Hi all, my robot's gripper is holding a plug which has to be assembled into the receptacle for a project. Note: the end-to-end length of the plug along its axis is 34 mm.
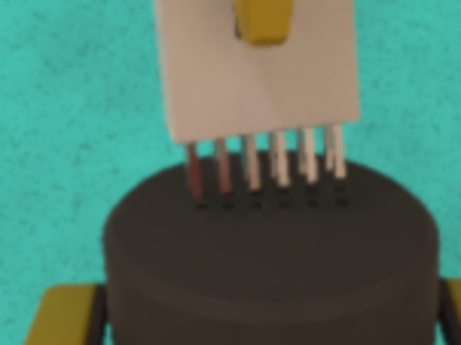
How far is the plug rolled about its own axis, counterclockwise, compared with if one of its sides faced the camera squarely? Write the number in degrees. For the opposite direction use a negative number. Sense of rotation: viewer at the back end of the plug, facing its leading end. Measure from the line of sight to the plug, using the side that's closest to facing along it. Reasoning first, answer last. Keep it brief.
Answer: Across its leading end, its midline runs from [190, 191] to [338, 171]
Square to the camera, that would run from [189, 185] to [342, 176]
So it's rolled about 12° counterclockwise
So: 12
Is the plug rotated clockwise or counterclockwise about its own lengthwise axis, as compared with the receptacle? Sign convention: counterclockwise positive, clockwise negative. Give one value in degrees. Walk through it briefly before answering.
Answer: Across its leading end, its midline runs from [190, 191] to [338, 171]
Matched to the receptacle, that would run from [189, 186] to [342, 175]
So it's rolled about 11° counterclockwise
So: 11
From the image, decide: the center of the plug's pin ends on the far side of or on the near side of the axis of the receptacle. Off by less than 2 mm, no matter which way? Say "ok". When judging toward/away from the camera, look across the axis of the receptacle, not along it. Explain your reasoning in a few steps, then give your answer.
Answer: Leading end at [265, 180], receptacle at [270, 197]
Gap along the axis ≈ 4.3 mm
Pushed straight in, it lands at [265, 212]
Its miss has a component of 14.8 px to the near side
Scale that way ≈ 3.8 px/mm
Offset = 14.8 / 3.8 = 3.9 mm
So: near side
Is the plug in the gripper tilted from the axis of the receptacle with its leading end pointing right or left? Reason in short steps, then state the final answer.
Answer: Leading end at [265, 180]
10 mm back along its center line: [258, 101]
If it were straight, that would be at [263, 104]
The difference has a component of 4.5 px left
At about 8.47 px/mm, that's 4.5 / 8.47 = 0.5 mm
Its back end leans asin(0.5 / 10) = 3° that way, so its leading end points right
So: right
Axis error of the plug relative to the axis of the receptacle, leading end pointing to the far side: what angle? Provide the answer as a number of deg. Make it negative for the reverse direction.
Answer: -7
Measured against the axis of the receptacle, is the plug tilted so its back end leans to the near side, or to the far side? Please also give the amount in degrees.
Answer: 7° to the far side
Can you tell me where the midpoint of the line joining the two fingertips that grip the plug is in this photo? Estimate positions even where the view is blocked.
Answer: [245, 30]
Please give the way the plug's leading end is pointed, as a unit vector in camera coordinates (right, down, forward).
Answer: [0.10, 0.98, 0.18]
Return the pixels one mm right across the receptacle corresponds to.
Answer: 7.9
